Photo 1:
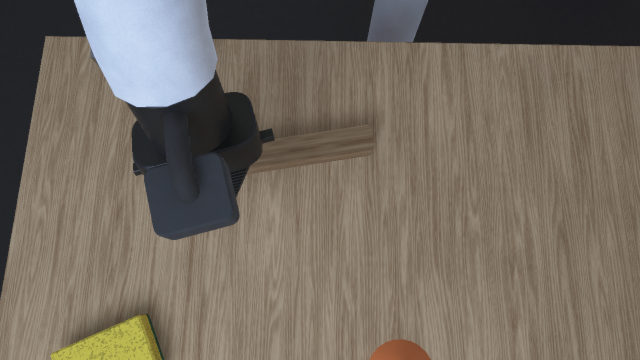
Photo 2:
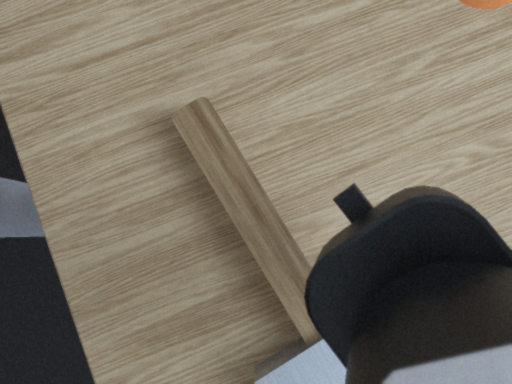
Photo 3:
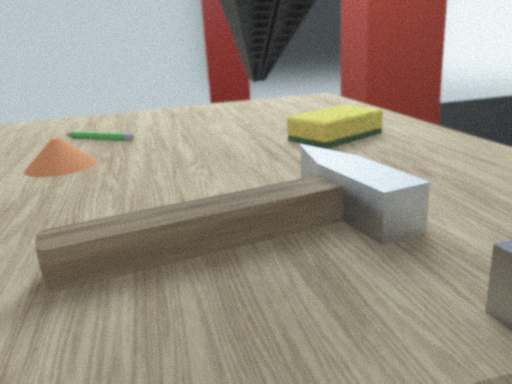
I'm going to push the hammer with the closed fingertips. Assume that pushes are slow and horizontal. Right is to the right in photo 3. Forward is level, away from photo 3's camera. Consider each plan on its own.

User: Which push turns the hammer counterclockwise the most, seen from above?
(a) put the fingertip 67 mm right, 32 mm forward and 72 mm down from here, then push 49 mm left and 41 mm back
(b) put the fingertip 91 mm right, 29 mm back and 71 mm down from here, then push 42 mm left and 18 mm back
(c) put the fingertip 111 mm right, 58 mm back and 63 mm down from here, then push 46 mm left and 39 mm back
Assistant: (a)

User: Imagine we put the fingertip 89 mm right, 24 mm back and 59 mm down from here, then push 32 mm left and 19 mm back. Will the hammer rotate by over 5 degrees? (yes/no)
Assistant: no

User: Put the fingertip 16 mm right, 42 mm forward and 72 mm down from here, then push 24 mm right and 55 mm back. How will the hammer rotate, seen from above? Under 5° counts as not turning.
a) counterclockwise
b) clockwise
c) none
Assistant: b

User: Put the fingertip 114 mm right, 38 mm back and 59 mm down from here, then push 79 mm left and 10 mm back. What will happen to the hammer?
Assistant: It slides along with almost no turn.

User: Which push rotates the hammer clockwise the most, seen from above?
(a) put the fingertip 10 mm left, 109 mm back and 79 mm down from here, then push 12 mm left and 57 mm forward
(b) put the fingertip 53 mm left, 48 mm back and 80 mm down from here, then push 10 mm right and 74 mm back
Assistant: (a)
